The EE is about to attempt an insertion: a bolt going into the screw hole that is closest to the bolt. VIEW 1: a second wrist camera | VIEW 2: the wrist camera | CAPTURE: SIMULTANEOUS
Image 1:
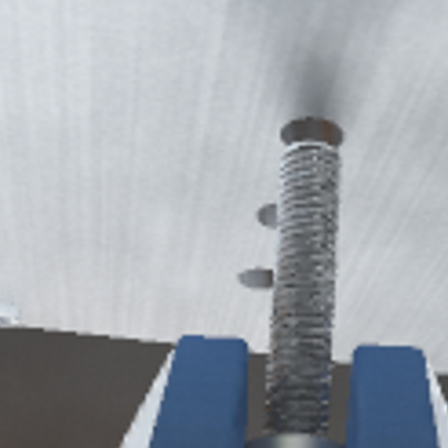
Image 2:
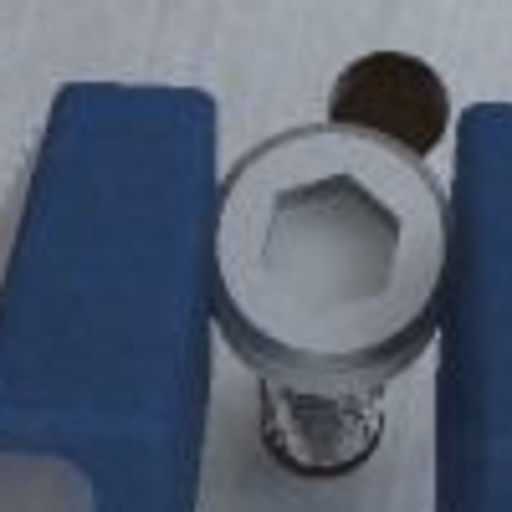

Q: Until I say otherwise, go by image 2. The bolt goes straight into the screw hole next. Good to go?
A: Yes. It's lined up and straight, so push it straight in.
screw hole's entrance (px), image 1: [312, 136]
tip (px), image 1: [311, 156]
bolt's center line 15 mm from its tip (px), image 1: [303, 299]
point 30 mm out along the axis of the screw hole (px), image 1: [296, 431]
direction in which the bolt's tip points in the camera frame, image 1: [0.06, -0.96, 0.28]
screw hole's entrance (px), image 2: [321, 417]
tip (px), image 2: [321, 408]
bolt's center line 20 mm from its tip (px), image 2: [325, 327]
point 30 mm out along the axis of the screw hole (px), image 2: [328, 286]
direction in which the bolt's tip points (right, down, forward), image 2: [0.01, 0.19, 0.98]
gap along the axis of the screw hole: 2.2 mm
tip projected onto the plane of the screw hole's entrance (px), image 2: [320, 416]
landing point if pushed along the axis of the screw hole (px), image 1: [312, 136]
